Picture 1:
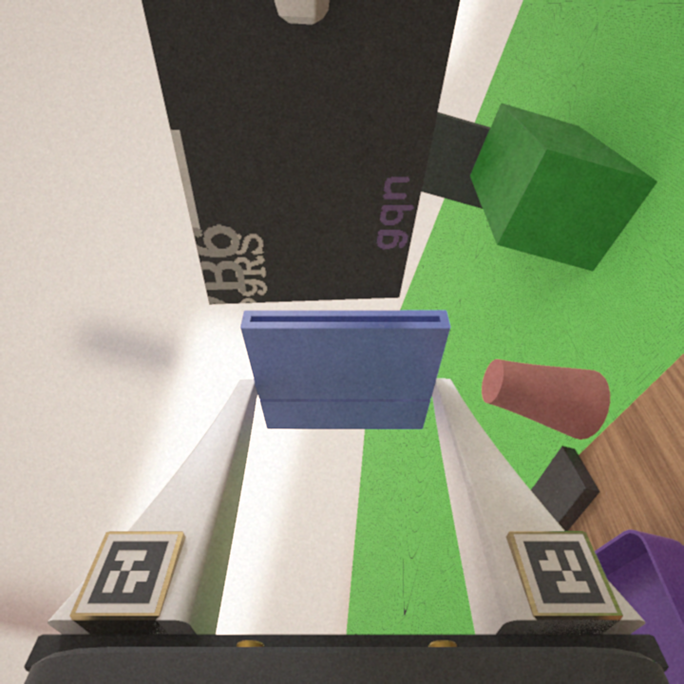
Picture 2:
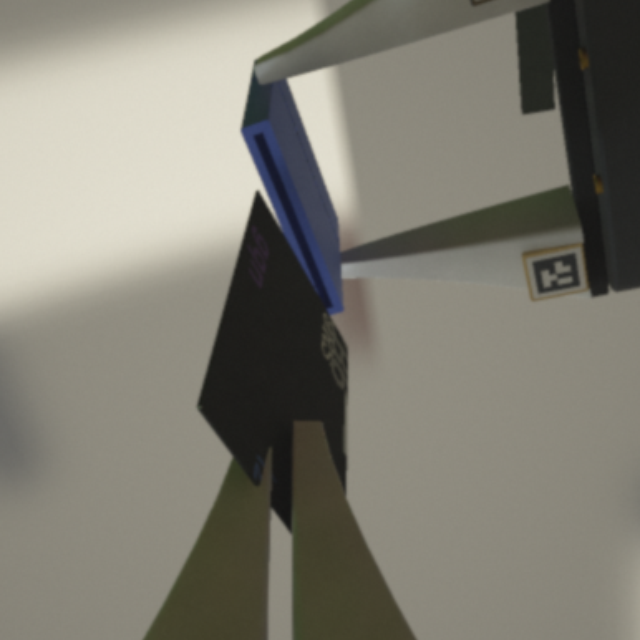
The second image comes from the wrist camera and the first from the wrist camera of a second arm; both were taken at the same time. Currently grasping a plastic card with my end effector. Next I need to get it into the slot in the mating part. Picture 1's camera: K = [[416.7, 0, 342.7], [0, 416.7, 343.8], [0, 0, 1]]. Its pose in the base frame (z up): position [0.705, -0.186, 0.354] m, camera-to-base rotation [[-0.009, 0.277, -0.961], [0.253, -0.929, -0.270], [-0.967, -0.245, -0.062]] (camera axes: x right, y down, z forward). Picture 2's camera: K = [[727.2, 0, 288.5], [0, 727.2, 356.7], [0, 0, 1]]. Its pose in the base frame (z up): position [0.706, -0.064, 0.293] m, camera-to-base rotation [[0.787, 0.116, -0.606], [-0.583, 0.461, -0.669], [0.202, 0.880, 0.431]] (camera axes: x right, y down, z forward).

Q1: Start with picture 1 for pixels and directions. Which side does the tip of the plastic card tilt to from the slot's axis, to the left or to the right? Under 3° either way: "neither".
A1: left
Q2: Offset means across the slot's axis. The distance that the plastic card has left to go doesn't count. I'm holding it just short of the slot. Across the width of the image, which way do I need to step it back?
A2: To the right.
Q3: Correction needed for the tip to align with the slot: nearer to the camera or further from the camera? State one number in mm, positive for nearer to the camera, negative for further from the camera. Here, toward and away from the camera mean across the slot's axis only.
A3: 2.0
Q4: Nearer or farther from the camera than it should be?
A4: farther
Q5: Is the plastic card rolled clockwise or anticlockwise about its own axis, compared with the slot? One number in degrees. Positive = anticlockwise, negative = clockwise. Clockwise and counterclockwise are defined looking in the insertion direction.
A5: 7
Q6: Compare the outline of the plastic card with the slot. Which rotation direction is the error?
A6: Counterclockwise
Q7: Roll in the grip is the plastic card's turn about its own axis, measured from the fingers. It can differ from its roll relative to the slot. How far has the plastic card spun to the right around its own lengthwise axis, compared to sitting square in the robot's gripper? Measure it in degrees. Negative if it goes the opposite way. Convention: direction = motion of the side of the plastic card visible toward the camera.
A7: 29
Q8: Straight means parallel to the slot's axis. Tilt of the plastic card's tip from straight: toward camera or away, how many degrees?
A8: Toward, 2°
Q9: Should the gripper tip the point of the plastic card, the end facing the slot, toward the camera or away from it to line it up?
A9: Away from it
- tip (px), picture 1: (307, 300)
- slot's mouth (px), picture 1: (345, 319)
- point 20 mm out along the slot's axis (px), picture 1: (345, 263)
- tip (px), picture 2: (305, 274)
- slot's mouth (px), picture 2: (296, 228)
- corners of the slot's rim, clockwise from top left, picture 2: (252, 135), (262, 132), (333, 307), (325, 309)
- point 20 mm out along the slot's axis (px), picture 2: (295, 267)
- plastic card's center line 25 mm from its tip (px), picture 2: (299, 324)
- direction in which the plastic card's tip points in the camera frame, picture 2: [0.07, -0.59, 0.81]
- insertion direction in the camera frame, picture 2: [0.02, -0.63, 0.78]
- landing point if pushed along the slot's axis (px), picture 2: (305, 262)
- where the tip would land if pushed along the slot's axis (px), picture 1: (308, 315)
